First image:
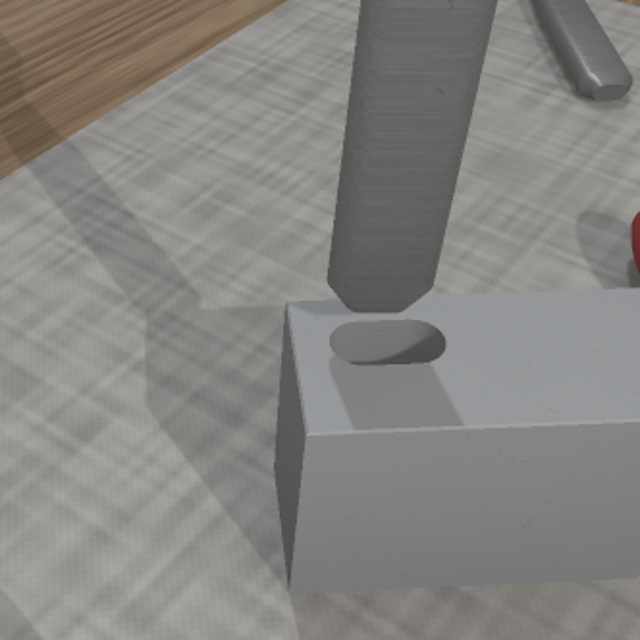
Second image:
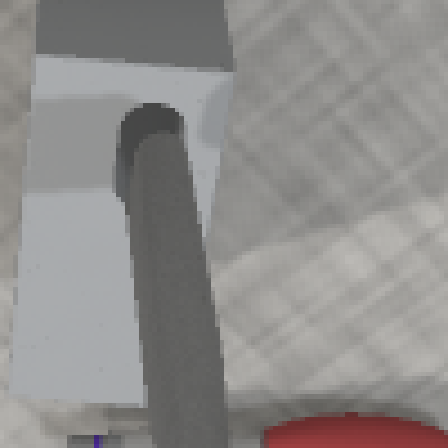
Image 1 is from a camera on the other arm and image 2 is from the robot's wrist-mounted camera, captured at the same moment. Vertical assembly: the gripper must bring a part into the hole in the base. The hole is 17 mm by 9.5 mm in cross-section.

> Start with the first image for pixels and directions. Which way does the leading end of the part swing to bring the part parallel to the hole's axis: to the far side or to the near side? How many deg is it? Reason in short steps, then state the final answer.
Leading end at (375, 303)
30 mm back along its center line: (411, 96)
If it were straight, that would be at (409, 100)
The difference has a component of 5.2 px to the far side
At about 4.44 px/mm, that's 5.2 / 4.44 = 1.2 mm
Its back end leans asin(1.2 / 30) = 2° that way, so its leading end points to the near side
Final answer: Far side, 2°
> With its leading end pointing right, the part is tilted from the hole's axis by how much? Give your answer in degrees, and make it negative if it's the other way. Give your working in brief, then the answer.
Leading end at (375, 303)
30 mm back along its center line: (411, 96)
If it were straight, that would be at (409, 100)
The difference has a component of 1.5 px right
At about 8.78 px/mm, that's 1.5 / 8.78 = 0.2 mm
Its back end leans asin(0.2 / 30) = 0° that way
Final answer: 0
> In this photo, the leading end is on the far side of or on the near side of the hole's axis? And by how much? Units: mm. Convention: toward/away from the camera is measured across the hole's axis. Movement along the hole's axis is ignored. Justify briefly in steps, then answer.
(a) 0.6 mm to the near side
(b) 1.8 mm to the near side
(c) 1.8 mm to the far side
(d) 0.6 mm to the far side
The first image: leading end at (375, 303), hole at (387, 341)
The second image: leading end at (154, 165), hole at (149, 157)
Let g be the gap along the axis, d the offset away from the first image's camera, and s the offset to the right in the first image
s ≈ -2.6 mm
In the first image it looks 5.0 mm out along the axis: 0.75 g + 0.66 d + 0.01 s = 5.0
In the second image it looks 0.6 mm across the axis (right is positive): 0.89 d - 0.45 s = 0.6
Solving: g = 7.3 mm, d = -0.6 mm
Final answer: a
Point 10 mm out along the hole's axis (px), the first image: (397, 287)
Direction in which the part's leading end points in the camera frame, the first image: [0.00, 0.66, 0.75]
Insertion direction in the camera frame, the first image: [0.02, 0.64, 0.77]
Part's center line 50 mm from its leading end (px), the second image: (185, 390)
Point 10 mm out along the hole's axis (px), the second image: (152, 192)
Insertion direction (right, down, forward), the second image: [0.00, -0.63, 0.78]
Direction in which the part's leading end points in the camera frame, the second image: [-0.04, -0.64, 0.76]
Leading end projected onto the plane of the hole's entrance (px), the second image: (152, 141)
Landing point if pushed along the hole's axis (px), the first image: (369, 342)
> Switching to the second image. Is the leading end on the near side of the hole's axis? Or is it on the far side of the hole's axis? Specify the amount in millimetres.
Near side, 2.6 mm
